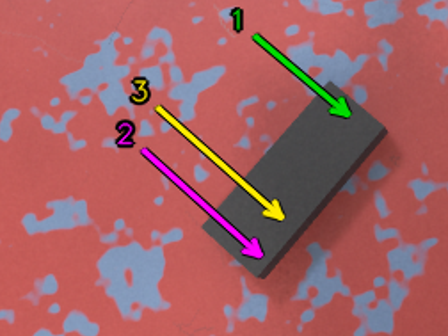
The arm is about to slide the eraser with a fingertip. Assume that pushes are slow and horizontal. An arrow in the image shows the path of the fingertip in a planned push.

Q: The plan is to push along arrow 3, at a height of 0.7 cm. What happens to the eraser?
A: It slides, and turns counterclockwise by about 45° (seen from above).
